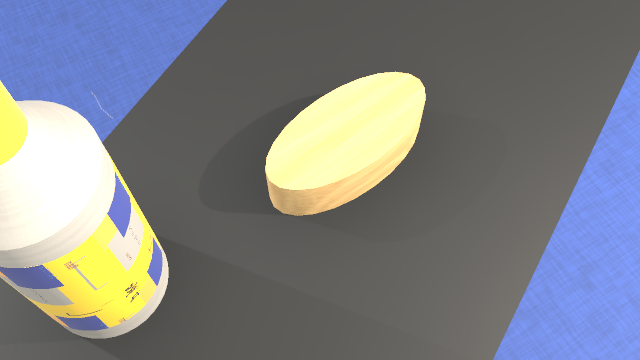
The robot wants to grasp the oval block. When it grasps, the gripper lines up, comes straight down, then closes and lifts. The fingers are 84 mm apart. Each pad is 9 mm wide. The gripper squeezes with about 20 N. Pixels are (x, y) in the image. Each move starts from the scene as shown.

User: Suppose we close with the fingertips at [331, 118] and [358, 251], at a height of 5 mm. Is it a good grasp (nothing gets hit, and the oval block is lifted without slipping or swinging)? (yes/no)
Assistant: no

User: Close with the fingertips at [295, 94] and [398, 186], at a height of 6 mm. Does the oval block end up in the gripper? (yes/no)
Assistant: yes

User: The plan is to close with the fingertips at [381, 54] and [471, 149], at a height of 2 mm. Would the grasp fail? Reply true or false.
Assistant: true

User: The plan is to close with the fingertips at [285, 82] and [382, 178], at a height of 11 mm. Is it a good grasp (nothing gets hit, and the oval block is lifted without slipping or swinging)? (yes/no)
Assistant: yes

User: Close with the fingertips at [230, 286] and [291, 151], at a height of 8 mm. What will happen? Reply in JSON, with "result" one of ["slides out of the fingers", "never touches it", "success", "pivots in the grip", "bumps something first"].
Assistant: {"result": "bumps something first"}

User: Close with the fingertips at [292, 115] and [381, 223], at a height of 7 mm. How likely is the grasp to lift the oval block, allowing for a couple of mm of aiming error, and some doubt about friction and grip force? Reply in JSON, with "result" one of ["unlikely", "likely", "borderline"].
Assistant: {"result": "likely"}
